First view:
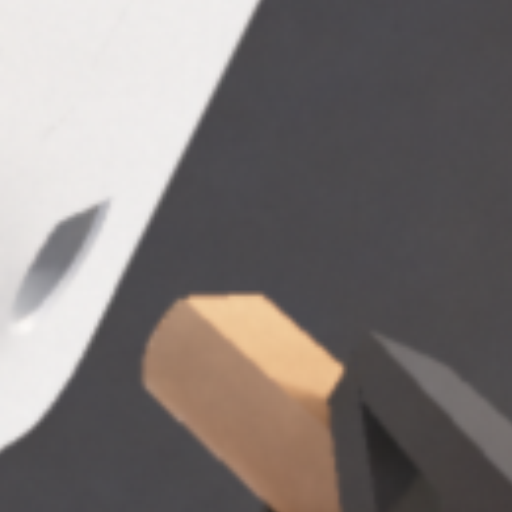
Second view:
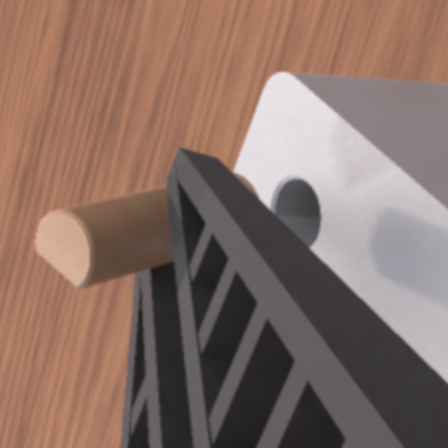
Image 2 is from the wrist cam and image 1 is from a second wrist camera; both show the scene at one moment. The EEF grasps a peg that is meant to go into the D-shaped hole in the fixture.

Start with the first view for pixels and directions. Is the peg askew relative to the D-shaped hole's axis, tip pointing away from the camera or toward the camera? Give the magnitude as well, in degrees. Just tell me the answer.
17 degrees away
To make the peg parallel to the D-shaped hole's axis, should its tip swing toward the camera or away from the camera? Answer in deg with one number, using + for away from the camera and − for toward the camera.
-17
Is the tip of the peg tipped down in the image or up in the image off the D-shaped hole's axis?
Up
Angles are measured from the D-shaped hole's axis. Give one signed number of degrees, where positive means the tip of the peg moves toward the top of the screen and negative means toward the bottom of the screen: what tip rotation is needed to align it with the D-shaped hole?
-9
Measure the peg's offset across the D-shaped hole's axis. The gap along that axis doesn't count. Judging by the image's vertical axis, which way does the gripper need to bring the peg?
Down
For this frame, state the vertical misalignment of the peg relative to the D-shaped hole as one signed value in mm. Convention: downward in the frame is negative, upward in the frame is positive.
+1 mm
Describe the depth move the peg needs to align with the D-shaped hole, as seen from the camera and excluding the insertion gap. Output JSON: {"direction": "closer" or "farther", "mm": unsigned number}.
{"direction": "closer", "mm": 2}
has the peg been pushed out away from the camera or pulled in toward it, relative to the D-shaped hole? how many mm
pushed out away from the camera, 2 mm
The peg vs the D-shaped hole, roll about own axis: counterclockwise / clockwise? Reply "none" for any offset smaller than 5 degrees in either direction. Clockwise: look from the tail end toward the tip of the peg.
none
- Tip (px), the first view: x=198, y=329
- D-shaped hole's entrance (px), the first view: x=61, y=257
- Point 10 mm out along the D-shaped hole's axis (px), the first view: x=220, y=356
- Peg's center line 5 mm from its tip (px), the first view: x=262, y=387
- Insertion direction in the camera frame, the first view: [-0.83, -0.48, 0.28]
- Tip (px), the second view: x=234, y=206
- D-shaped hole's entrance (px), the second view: x=294, y=214
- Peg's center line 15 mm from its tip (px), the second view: x=153, y=227
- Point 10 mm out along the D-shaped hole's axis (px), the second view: x=227, y=215
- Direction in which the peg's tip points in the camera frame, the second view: [0.68, -0.01, 0.73]
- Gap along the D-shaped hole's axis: 8 mm
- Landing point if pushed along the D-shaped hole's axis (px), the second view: x=287, y=206
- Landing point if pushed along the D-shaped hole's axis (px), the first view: x=74, y=251
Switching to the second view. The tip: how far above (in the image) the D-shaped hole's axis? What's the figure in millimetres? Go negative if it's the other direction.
1
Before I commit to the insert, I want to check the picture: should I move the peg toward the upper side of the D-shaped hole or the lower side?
Move it toward the lower side in the picture.
